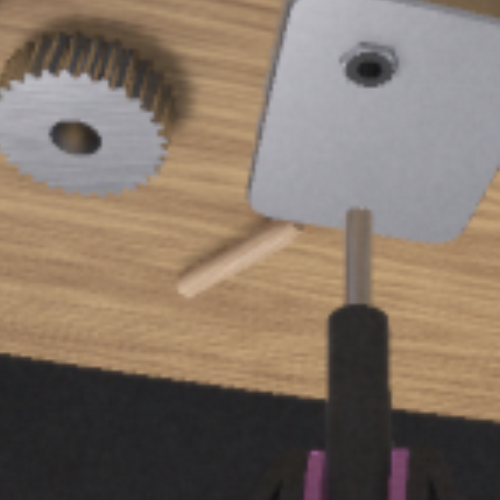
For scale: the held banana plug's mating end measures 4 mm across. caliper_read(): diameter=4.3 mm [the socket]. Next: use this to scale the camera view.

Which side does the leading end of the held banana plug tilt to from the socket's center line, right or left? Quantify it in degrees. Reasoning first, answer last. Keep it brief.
Leading end at (358, 212)
30 mm back along its center line: (358, 401)
If it were straight, that would be at (349, 402)
The difference has a component of 9.5 px right
At about 7.74 px/mm, that's 9.5 / 7.74 = 1.2 mm
Its rear end leans asin(1.2 / 30) = 2° that way, so its leading end points left
Final answer: 2° left

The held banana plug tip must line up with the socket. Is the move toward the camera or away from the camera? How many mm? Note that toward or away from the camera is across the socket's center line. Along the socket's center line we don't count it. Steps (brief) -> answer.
Leading end at (358, 212), socket at (369, 70)
Gap along the axis ≈ 29.1 mm
Pushed straight in, it lands at (369, 69)
Its miss has a component of 0.4 px toward the camera
Scale that way ≈ 4.26 px/mm
Offset = 0.4 / 4.26 = 0.1 mm
Final answer: 0.1 mm away

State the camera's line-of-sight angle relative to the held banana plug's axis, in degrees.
54
